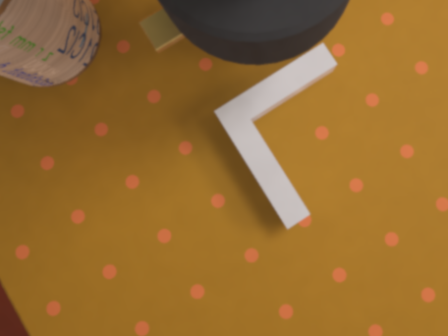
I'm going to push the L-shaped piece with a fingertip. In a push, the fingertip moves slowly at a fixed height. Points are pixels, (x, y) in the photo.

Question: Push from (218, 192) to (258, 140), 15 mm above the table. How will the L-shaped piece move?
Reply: It slides along with almost no turn.
